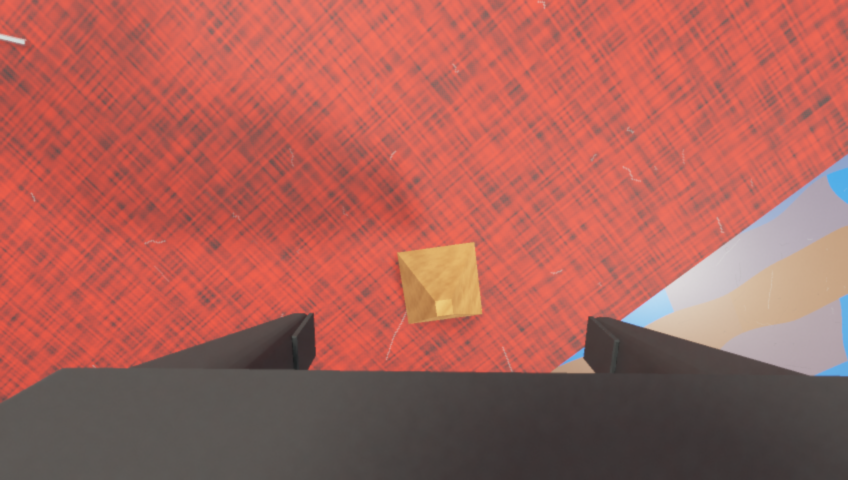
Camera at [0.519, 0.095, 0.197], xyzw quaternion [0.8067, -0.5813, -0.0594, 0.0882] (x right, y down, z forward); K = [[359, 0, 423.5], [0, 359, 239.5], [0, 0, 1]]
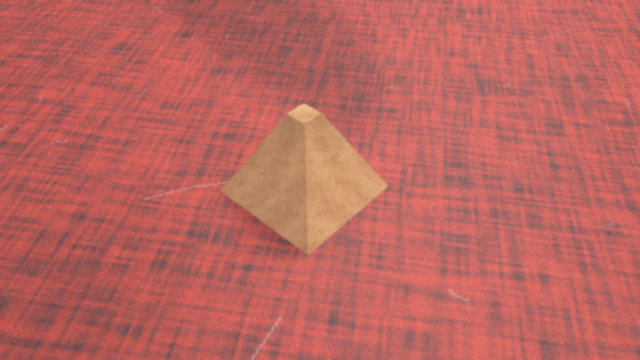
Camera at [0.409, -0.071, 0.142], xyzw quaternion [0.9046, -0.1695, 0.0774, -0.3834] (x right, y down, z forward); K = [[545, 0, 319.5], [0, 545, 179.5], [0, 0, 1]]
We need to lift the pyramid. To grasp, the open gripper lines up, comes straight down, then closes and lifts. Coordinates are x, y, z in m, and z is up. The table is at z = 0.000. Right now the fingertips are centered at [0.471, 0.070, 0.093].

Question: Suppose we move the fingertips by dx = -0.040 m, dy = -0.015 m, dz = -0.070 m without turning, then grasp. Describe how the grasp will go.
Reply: The fingers miss it, and close on air.

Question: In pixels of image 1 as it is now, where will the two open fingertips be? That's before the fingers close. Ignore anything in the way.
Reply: [361, 345] and [521, 347]
